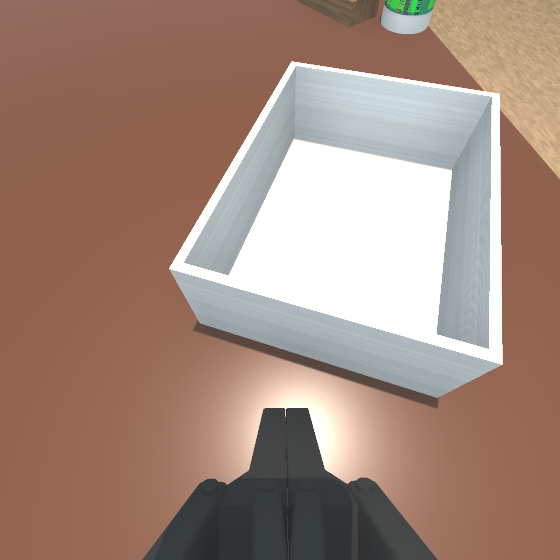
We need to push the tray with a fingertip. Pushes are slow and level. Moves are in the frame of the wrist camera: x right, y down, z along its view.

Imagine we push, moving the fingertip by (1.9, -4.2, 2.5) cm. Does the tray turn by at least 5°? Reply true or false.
false

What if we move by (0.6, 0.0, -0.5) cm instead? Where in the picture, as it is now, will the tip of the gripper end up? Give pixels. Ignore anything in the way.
(302, 440)

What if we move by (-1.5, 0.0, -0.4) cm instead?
(248, 439)
